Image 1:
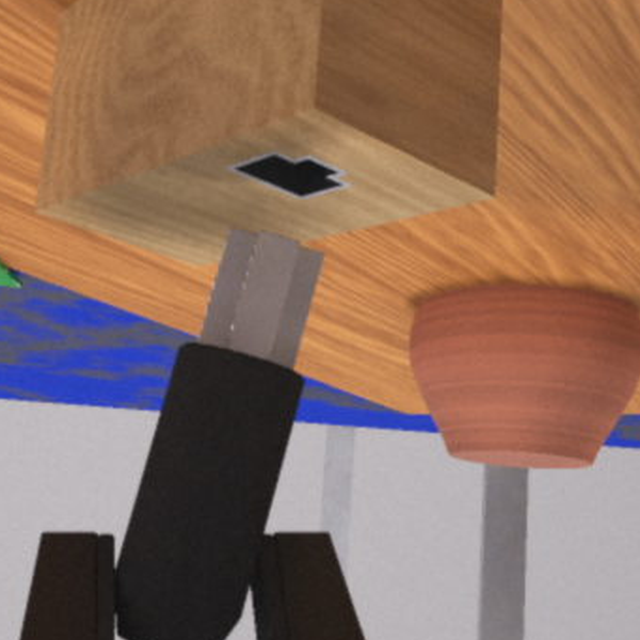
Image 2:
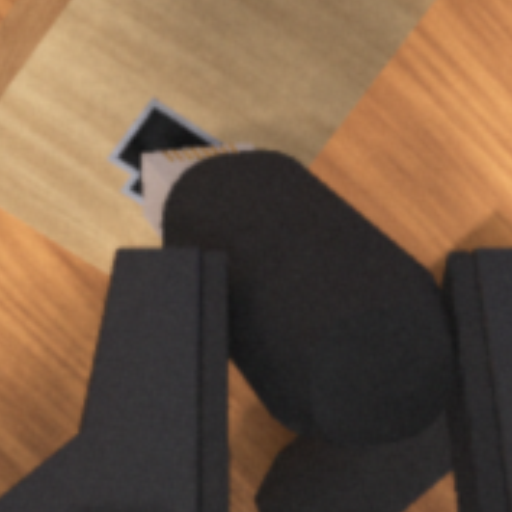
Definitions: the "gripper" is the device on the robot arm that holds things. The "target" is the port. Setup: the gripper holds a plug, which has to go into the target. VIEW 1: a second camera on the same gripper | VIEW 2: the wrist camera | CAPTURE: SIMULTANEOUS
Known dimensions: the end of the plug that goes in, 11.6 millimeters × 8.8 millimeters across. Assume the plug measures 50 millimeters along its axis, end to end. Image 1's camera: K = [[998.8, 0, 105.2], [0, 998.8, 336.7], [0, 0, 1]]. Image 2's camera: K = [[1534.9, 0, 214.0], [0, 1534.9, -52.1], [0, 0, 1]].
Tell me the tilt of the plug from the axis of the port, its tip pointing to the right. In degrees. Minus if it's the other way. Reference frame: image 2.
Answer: -11

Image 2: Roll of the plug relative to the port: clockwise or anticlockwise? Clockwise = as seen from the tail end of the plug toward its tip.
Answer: anticlockwise

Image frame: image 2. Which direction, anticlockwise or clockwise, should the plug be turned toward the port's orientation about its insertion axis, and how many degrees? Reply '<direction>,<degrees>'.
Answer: clockwise,37

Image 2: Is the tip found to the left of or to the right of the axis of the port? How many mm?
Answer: right, 1.2 mm

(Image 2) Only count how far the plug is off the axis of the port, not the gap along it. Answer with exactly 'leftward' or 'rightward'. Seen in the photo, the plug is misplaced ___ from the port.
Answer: rightward

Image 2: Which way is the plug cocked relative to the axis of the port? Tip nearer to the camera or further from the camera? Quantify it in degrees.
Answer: further, 2°

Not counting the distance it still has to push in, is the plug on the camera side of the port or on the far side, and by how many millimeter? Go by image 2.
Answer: On the camera side, 1.1 mm.

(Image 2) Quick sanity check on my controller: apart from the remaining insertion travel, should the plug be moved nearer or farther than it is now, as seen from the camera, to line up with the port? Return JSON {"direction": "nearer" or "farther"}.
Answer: {"direction": "farther"}

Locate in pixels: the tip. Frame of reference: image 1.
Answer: [274, 245]

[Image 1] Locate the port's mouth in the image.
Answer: [288, 176]

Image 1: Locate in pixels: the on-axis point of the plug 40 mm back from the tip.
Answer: [185, 563]

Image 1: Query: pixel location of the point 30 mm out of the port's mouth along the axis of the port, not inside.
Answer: [269, 416]

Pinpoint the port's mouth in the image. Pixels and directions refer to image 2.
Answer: [180, 161]

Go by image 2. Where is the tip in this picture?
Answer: [196, 178]

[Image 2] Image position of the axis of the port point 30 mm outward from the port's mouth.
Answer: [210, 280]

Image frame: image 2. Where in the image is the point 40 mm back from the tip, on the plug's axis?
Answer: [334, 325]

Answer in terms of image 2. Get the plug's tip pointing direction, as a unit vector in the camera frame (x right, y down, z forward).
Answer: [-0.28, -0.15, 0.95]

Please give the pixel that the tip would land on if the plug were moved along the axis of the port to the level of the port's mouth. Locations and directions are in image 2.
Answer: [188, 149]

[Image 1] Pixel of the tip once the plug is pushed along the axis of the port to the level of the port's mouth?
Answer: [279, 179]
